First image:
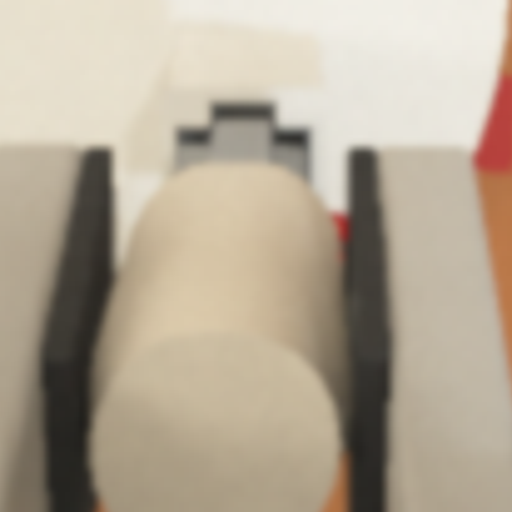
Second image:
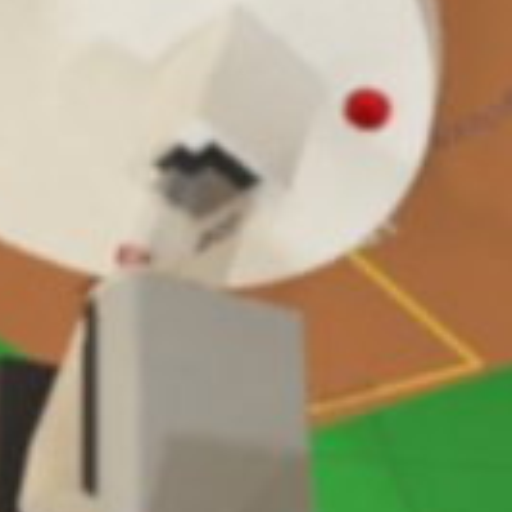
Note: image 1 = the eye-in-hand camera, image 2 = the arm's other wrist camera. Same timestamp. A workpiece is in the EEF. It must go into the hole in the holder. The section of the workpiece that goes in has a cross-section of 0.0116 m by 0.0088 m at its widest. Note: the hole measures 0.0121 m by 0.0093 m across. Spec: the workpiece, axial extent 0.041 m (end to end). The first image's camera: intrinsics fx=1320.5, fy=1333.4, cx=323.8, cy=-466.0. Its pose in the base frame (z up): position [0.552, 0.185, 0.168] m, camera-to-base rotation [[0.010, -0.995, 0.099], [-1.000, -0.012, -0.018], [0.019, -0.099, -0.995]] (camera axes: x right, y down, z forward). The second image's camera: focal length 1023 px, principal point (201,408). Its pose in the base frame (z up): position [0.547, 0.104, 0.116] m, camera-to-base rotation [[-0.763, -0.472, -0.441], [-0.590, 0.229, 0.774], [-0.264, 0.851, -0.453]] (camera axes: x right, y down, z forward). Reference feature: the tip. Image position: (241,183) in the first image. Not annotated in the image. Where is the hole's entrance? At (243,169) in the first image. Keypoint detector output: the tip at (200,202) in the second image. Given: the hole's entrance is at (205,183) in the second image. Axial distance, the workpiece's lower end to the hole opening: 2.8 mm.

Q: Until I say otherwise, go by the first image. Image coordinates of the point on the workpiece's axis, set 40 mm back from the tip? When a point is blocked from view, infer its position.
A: (216,437)
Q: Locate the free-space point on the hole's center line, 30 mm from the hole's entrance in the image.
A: (225,331)
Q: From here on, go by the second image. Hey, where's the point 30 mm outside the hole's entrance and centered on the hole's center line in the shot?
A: (128,404)
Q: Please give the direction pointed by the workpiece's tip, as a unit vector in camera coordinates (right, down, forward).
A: [0.26, -0.85, 0.46]
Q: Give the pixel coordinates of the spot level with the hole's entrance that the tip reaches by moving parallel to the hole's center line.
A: (206,184)
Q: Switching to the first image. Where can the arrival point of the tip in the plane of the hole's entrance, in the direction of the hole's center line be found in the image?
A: (243,172)
